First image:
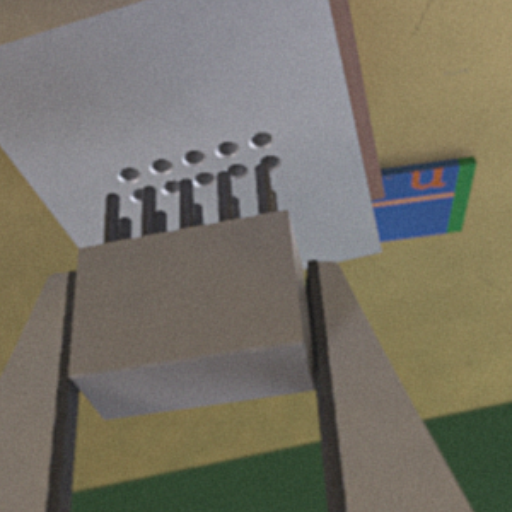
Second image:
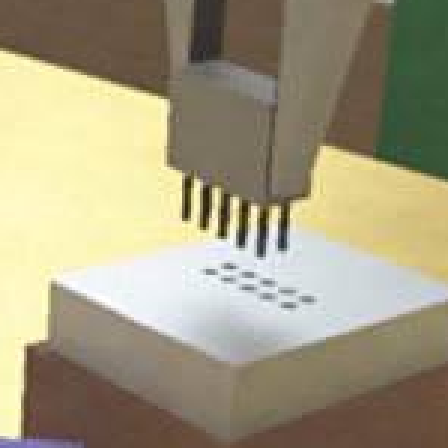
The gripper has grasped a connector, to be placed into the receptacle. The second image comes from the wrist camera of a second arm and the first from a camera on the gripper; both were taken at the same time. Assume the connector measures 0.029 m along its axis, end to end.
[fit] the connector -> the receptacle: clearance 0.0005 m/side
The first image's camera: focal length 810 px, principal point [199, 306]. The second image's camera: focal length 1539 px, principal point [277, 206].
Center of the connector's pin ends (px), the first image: [191, 196]
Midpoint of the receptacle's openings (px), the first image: [199, 169]
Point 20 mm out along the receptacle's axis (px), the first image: [208, 281]
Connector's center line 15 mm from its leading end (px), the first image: [193, 286]
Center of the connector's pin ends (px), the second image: [232, 234]
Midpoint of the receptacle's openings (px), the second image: [258, 285]
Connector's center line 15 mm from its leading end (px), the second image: [238, 155]
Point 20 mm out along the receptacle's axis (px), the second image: [268, 182]
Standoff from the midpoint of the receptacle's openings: 11 mm
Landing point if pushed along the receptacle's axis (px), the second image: [227, 292]
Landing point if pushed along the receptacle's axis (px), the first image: [186, 135]
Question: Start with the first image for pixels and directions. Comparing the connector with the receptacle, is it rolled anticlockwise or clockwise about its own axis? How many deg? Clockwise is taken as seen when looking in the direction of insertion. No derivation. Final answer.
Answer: Clockwise, 3°
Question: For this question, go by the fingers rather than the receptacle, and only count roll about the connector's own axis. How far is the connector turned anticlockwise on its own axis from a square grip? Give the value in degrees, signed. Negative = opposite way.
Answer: 11
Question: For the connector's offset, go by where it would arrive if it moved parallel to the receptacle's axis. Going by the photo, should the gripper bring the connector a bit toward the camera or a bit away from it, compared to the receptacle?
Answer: A bit away from the camera, 7 mm.
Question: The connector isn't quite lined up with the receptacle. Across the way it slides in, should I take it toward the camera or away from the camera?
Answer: away
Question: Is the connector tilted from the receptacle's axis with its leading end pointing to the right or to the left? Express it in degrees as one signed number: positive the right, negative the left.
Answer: 2
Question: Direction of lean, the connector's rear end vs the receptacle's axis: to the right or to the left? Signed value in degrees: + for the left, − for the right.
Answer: 2
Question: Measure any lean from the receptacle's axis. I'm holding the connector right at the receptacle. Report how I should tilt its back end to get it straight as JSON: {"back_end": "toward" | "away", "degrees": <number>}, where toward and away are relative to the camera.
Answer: {"back_end": "away", "degrees": 3}
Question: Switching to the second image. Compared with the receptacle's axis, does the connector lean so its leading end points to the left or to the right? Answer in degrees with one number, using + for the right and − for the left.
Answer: 1
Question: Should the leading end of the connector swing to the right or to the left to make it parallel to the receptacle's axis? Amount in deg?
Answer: Left, 1°
